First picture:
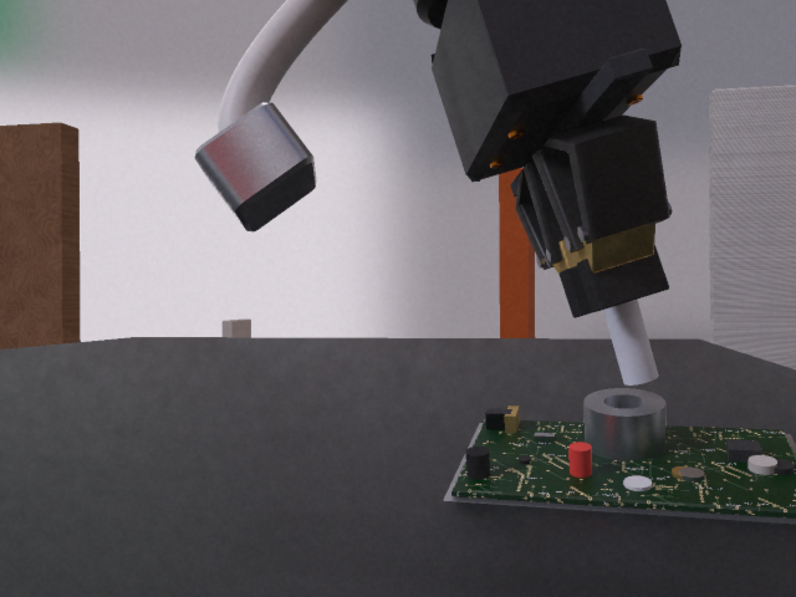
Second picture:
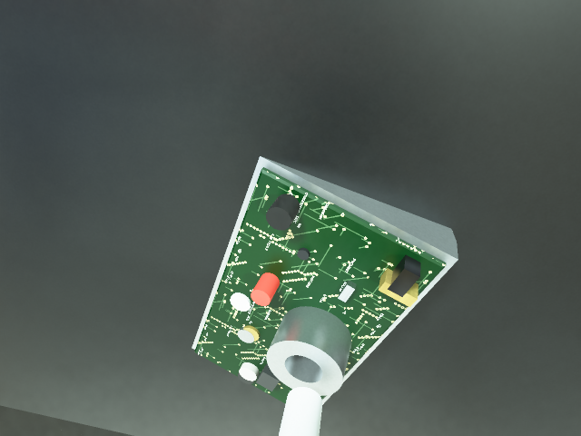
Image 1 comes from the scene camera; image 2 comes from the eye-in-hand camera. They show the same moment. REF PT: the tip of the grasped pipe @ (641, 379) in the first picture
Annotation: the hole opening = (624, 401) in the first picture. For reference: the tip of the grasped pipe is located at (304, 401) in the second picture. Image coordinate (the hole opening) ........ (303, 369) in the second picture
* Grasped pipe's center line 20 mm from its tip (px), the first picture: (624, 320)
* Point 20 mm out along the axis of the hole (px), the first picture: (623, 342)
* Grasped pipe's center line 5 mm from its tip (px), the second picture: (302, 414)
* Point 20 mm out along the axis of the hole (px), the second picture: (281, 430)
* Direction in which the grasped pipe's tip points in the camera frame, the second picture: [0.17, -0.32, 0.93]
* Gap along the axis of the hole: 6.1 mm
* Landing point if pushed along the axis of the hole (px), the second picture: (310, 384)
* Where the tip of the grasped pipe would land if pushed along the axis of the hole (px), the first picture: (641, 396)
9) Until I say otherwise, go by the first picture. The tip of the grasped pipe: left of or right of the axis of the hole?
Right
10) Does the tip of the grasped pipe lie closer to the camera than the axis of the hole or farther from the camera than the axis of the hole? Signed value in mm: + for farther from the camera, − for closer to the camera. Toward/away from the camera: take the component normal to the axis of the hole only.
4.6
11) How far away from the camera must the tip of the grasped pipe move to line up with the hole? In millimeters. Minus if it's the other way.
-4.6
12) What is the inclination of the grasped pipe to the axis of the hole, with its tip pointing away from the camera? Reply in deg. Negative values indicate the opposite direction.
-4
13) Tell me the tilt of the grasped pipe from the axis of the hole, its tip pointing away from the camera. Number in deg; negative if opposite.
-4
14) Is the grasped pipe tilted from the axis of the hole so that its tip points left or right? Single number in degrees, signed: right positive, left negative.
14
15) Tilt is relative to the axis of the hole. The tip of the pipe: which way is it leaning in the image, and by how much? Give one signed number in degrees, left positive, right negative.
-14°
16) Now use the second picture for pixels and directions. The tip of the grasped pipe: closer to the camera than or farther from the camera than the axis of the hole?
Farther
